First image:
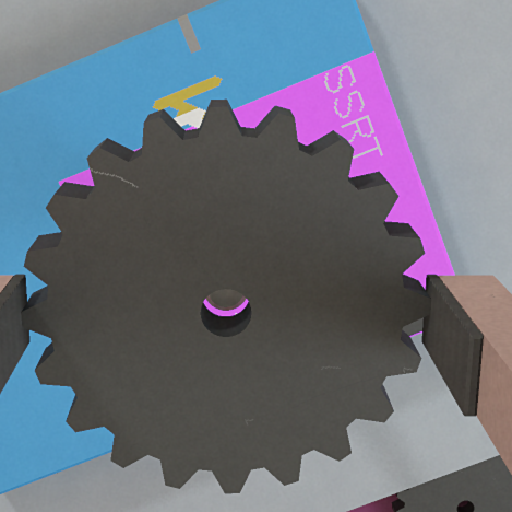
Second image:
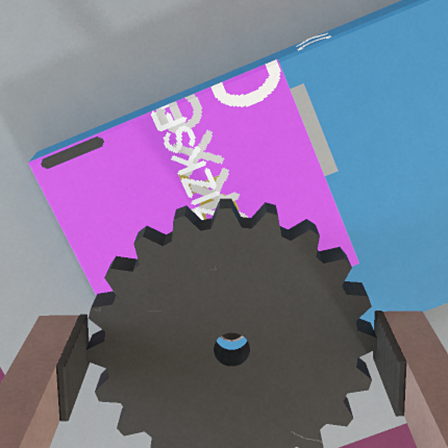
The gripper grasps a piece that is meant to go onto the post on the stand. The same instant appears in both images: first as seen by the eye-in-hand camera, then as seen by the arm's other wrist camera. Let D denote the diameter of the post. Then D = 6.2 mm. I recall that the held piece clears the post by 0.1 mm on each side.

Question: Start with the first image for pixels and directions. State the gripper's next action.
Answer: Tilt the piece's tail end 4.4 deg up in the image, pivoting on its leading end. Then guide it straight on.

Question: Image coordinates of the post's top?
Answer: (226, 290)

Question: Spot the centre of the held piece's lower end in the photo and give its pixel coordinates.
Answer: (225, 293)

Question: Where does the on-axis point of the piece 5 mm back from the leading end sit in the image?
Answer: (225, 307)

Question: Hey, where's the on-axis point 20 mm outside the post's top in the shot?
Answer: (226, 335)

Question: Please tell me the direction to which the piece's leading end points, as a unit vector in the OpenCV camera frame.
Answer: [0.00, -0.29, 0.96]

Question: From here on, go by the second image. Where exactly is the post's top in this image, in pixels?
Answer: (231, 328)

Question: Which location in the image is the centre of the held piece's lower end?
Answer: (231, 333)

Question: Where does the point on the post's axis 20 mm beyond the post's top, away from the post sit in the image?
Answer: (231, 384)

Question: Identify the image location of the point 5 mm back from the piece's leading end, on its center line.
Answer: (231, 344)

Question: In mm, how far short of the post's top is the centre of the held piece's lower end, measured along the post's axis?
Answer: 2.0 mm

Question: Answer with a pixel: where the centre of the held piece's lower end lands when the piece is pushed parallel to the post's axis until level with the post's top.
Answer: (231, 328)

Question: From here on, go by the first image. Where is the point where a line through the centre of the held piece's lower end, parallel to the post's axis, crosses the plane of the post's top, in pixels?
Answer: (225, 289)

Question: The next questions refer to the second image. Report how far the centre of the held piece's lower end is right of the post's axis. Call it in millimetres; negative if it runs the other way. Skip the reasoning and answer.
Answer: 0.0
